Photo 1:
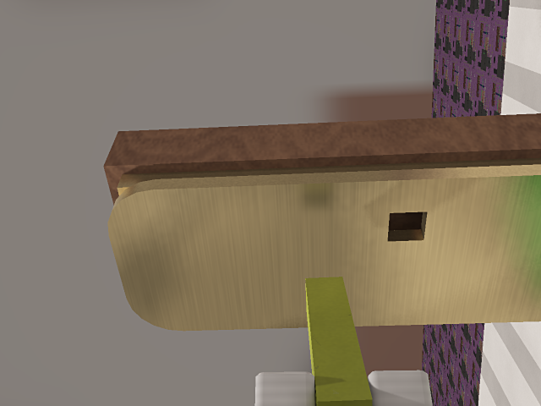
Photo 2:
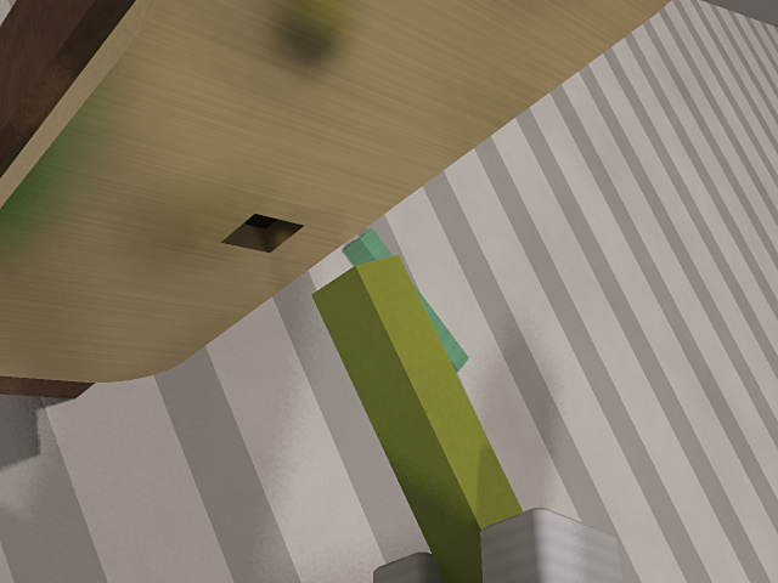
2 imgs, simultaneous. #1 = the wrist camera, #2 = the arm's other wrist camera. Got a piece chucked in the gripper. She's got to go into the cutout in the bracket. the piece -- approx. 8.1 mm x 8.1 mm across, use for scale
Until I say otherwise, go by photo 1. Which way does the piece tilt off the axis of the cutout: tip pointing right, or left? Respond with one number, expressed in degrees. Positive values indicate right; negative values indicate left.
-4

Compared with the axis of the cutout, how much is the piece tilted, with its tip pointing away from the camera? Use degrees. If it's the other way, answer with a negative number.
20

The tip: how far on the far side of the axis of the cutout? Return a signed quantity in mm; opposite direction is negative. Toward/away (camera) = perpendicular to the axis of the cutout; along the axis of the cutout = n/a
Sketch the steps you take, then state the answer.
Photo 1: tip at (324, 294), cutout at (407, 226)
Photo 2: tip at (355, 274), cutout at (262, 234)
Let g be the gap along the axis, d the offset away from photo 1's camera, and s the offset to the right in photo 1
s ≈ -20.9 mm
In photo 1 it looks 10.2 mm out along the axis: 0.65 g + 0.76 d + 0.08 s = 10.2
In photo 2 it looks 6.4 mm out along the axis: 0.87 g - 0.25 d + 0.42 s = 6.4
Solving: g = 17.6 mm, d = 0.6 mm
Final answer: 0.6
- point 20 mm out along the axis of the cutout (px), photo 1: (422, 286)
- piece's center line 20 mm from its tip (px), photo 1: (331, 339)
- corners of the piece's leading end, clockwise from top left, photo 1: (305, 278), (342, 276), (343, 310), (306, 311)
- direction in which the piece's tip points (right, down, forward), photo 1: [0.02, -0.28, 0.96]
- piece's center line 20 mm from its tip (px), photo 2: (428, 428)
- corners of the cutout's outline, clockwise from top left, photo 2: (220, 242), (254, 213), (304, 225), (270, 253)
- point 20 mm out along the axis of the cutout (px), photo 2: (283, 362)
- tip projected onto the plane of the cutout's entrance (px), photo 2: (329, 152)
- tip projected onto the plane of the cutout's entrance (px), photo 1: (320, 242)

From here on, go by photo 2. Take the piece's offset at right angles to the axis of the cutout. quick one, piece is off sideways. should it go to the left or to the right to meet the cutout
to the left

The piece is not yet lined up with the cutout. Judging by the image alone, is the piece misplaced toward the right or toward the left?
Toward the right

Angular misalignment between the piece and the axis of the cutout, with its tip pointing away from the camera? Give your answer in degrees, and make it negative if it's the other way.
-15

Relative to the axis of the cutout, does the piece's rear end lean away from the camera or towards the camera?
away
